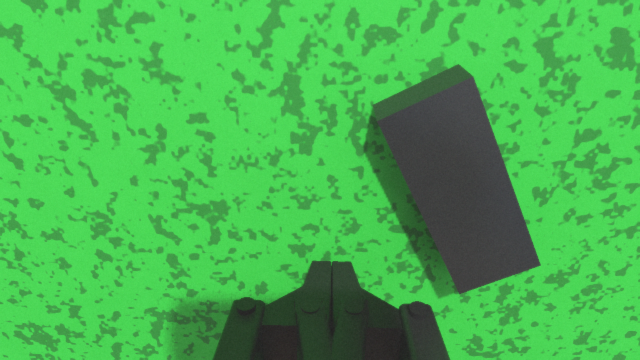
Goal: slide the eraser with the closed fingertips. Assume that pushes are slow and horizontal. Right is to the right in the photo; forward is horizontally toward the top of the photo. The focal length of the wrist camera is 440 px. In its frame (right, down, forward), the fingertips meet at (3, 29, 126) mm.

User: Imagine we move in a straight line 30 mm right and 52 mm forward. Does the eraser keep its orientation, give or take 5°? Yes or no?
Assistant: No

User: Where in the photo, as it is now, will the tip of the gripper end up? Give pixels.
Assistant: (464, 106)

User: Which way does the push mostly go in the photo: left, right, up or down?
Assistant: up

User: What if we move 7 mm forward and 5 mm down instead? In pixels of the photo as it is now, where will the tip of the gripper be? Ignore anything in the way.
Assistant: (330, 251)
